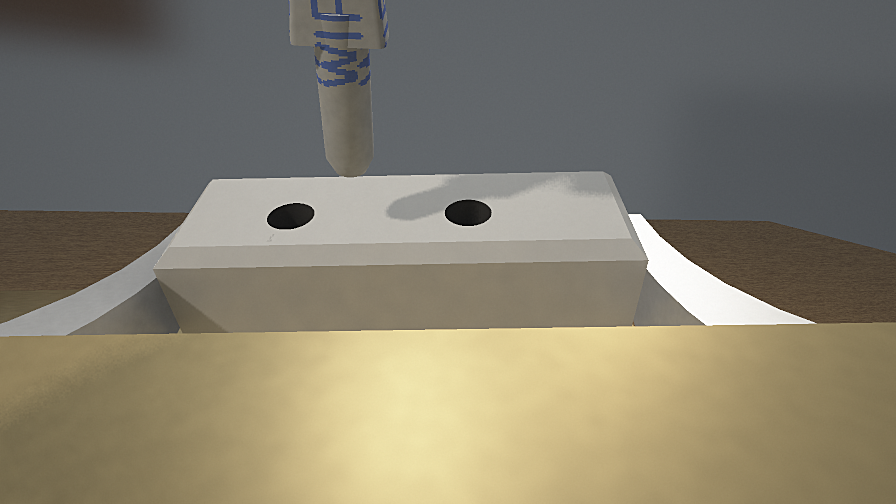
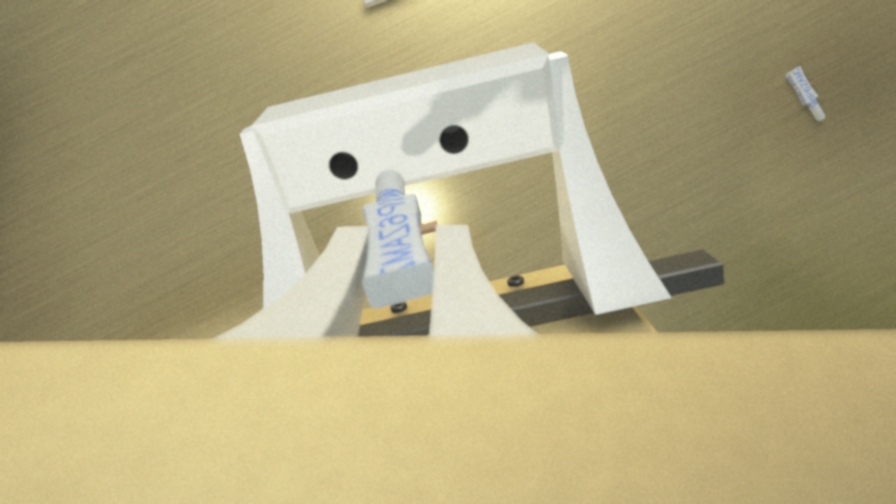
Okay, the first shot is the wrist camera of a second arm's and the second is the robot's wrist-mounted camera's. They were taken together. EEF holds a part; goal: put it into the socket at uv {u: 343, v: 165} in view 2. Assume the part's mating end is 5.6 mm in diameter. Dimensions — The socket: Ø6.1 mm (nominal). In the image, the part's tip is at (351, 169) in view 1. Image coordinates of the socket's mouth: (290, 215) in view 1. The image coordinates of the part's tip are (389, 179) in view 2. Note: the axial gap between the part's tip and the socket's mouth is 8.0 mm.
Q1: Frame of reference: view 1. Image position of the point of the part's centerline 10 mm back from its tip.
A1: (344, 87)
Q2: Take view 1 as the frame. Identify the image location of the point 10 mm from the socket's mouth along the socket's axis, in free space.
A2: (274, 146)
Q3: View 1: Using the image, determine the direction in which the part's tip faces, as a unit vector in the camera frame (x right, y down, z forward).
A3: [-0.04, 0.78, 0.63]
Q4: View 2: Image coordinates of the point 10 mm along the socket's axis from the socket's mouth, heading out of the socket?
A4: (338, 184)
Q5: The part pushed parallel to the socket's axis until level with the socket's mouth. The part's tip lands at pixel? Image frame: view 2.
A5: (390, 165)
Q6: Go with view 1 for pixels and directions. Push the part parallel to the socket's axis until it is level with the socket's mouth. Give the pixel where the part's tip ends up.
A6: (359, 224)
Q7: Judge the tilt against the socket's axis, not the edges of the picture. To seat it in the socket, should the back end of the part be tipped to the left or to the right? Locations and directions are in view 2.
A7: left
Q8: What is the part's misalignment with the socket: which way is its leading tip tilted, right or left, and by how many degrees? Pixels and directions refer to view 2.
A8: Left, 4 degrees
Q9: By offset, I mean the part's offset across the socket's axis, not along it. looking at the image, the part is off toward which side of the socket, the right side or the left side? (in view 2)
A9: the right side
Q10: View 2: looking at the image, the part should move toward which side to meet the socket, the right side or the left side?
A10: the left side
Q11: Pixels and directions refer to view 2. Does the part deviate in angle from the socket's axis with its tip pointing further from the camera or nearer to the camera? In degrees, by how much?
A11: 1 deg further
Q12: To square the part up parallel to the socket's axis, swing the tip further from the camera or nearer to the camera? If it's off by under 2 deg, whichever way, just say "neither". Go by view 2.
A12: neither
